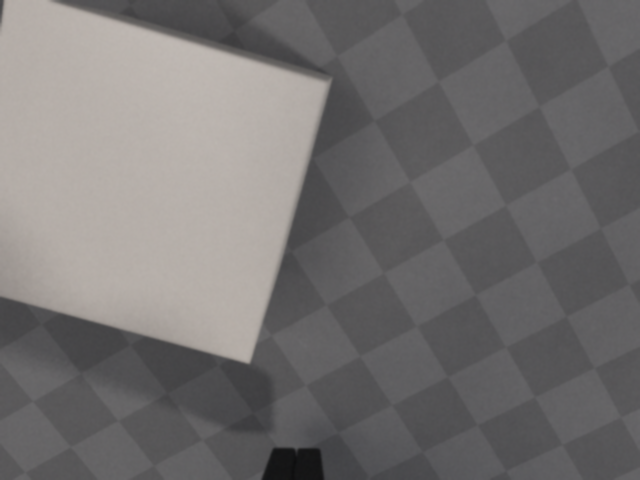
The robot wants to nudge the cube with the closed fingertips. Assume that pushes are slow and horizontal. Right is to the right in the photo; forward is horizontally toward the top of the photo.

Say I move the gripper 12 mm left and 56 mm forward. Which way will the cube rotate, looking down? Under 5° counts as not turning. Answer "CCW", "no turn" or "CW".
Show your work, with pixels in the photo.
The push goes from [297, 478] to [231, 235].
In the photo, it goes mostly up.
The center of mass is at [178, 166]. Projected to the push's height, it's at [184, 163].
The push's line passes right of the center of mass.
Pushing up, right of the center of mass, turns it counterclockwise.
Answer: CCW
